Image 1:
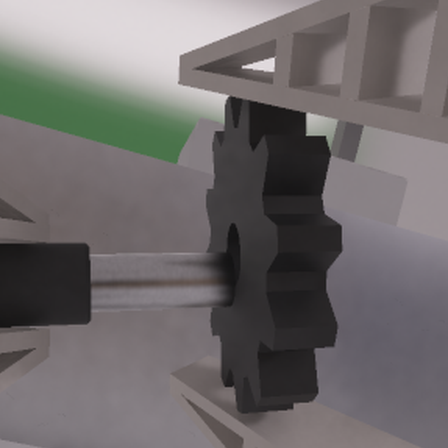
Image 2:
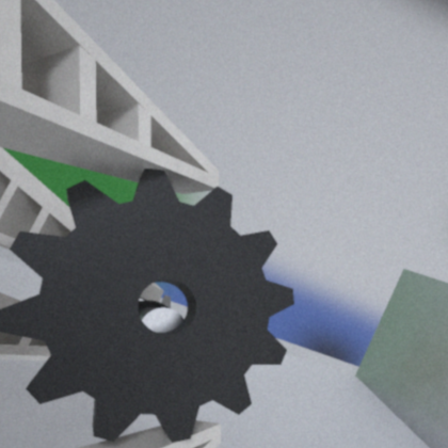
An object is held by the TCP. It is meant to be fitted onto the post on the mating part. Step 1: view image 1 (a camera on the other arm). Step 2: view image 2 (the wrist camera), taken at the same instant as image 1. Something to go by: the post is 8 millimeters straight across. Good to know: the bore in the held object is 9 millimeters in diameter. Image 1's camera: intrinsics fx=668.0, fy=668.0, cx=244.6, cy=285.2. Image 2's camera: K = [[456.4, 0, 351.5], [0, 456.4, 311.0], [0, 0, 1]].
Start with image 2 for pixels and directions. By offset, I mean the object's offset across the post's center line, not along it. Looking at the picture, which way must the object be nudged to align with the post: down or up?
Down
